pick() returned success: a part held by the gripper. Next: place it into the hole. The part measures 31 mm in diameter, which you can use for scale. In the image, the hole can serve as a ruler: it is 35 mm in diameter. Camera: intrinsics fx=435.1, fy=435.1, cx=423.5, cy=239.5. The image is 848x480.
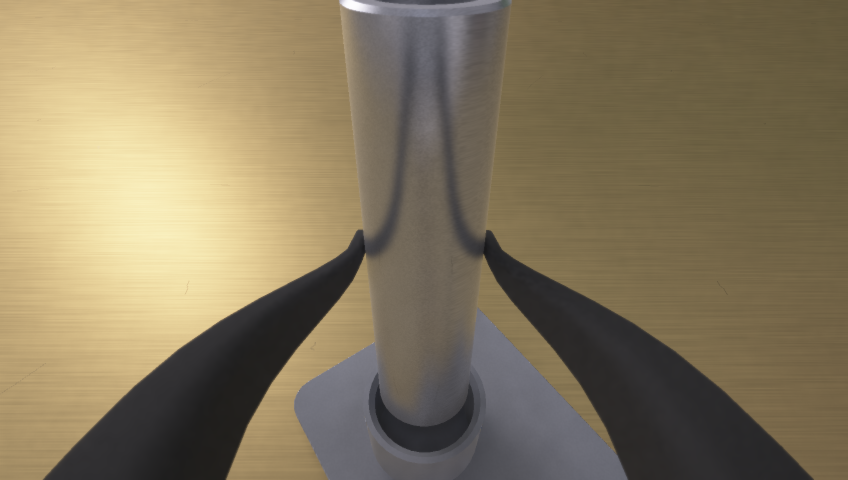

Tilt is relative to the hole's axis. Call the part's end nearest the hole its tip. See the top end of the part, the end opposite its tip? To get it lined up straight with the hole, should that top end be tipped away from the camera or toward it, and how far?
Toward the camera, 9 degrees.

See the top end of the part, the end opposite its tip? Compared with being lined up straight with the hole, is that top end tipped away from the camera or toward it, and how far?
Away from the camera, 9 degrees.

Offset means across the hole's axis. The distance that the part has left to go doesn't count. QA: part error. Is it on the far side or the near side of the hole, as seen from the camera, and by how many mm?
Far side, 3.6 mm
